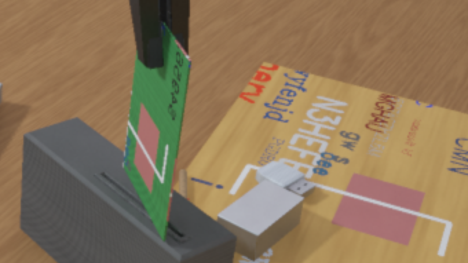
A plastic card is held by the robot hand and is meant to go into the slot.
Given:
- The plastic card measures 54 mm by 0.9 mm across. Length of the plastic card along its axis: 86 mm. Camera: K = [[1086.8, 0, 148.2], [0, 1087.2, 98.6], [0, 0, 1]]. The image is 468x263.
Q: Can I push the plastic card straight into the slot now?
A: No. Swing the plastic card's top 2° further from the camera, pivoting on its bottom. Twist it 20° anticlockwise, as seen from its top. Shift the plastic card 0.7 mm to the left and 1.2 mm further from the camera. Then guide it straight in.
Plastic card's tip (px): (143, 202)
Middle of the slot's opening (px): (141, 203)
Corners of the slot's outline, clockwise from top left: (101, 174), (105, 173), (183, 234), (180, 236)
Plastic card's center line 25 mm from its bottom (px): (149, 154)
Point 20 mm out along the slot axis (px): (145, 164)
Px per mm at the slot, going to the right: 2.3
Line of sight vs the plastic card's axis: 53°
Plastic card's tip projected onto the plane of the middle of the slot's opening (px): (142, 205)
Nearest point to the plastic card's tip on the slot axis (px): (141, 200)
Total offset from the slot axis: 1.4 mm
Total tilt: 3°
